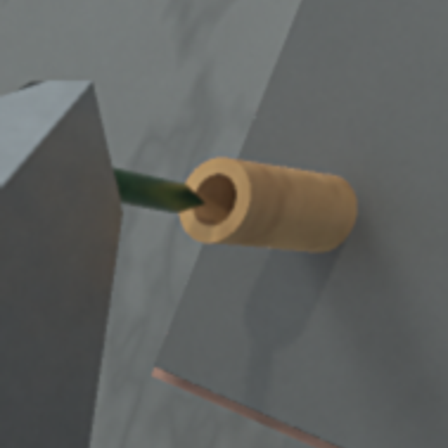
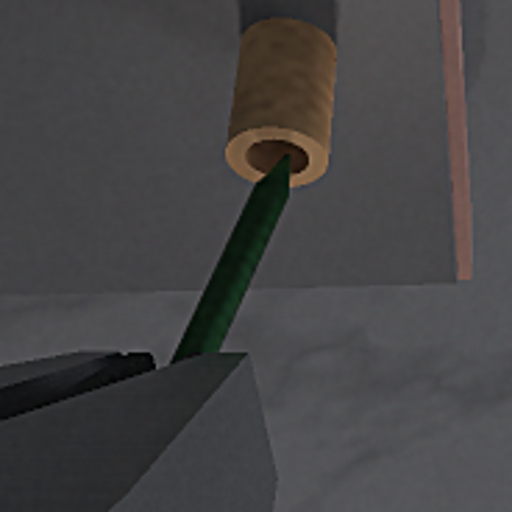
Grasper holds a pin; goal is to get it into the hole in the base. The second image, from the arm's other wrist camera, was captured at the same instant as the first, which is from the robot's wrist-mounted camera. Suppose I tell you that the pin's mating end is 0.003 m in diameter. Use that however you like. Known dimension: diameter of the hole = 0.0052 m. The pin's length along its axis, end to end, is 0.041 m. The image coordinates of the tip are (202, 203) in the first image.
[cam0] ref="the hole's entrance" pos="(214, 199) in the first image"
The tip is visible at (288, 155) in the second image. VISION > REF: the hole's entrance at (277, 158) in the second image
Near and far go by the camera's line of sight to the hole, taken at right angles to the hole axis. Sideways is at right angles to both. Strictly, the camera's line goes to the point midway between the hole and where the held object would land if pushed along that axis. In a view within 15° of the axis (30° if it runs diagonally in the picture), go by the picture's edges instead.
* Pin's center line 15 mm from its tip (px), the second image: (228, 285)
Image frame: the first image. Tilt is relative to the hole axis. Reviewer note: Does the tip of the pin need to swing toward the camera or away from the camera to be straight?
The tip needs to swing 15° toward the camera.
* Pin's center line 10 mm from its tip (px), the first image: (143, 191)
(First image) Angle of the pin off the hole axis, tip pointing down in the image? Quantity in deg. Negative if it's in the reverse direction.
3
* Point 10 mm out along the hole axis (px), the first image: (128, 189)
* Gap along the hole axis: 0.2 mm
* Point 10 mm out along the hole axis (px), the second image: (268, 239)
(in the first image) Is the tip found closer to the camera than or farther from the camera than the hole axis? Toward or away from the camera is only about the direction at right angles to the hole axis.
Farther
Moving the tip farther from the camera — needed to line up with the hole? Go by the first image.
No
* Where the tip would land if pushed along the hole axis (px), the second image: (288, 153)
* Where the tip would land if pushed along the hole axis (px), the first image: (204, 203)
